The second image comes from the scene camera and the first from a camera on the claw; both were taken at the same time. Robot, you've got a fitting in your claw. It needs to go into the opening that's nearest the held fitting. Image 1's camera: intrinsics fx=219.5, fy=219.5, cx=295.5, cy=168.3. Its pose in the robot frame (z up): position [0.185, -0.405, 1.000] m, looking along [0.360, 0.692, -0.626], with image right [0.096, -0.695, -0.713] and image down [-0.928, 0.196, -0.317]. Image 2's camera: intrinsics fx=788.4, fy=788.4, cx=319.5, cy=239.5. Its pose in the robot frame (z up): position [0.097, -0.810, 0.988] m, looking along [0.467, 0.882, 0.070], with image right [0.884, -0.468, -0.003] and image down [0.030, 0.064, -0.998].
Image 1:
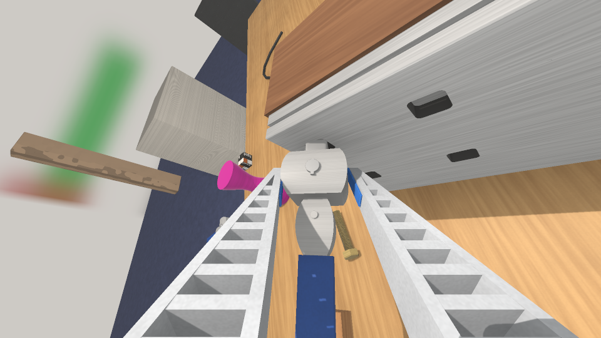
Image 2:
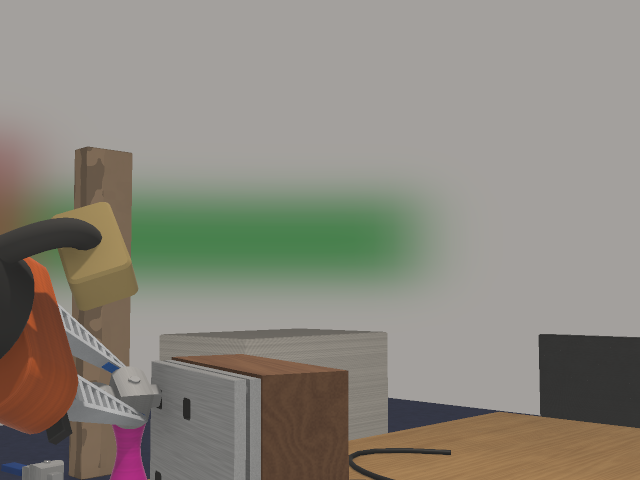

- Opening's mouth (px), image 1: (320, 146)
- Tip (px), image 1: (317, 145)
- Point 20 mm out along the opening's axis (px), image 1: (318, 184)
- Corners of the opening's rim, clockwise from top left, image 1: (303, 145), (321, 137), (336, 147), (318, 153)
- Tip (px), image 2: (158, 395)
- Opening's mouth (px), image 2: (159, 398)
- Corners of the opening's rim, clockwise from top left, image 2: (156, 388), (162, 390), (162, 409), (155, 407)
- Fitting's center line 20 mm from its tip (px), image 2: (125, 397)
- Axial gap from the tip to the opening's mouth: 0.4 mm
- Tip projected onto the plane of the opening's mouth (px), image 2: (159, 395)
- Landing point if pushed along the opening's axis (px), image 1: (317, 144)
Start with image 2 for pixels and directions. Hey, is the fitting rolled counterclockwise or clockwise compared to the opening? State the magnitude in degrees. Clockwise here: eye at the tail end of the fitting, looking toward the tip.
Clockwise, 32°
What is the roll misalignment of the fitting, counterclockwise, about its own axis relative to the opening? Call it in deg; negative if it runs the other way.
-32
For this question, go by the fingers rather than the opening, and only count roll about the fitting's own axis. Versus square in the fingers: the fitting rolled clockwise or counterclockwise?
Counterclockwise
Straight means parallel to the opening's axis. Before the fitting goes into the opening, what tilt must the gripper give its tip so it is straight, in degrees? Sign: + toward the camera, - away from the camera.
+3°
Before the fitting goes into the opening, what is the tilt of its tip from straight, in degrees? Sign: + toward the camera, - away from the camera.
-3°
